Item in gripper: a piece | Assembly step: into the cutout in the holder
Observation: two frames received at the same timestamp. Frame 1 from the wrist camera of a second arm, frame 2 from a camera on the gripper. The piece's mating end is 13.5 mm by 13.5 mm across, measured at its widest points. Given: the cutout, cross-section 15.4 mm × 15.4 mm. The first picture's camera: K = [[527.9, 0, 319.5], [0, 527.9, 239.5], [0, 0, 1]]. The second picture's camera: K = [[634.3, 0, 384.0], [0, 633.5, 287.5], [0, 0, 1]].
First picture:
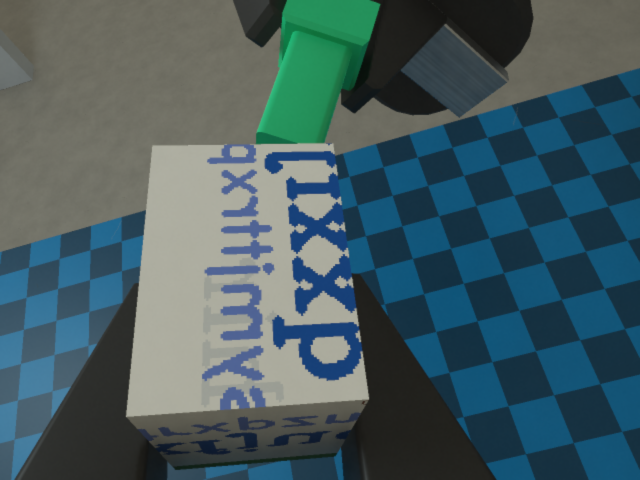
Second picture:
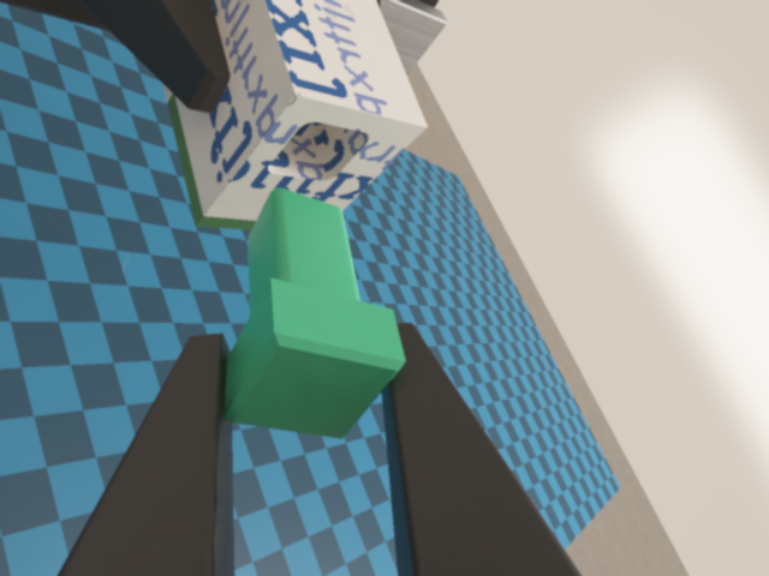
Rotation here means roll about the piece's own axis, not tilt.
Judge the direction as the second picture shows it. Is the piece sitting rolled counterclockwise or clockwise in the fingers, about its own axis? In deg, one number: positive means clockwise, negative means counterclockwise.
26
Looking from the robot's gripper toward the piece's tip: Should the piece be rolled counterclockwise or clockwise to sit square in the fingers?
Counterclockwise
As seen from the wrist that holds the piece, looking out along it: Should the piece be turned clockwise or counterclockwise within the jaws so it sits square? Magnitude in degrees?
Counterclockwise, 26 deg
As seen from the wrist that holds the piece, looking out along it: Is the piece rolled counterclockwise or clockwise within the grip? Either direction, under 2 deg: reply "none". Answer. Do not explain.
Clockwise
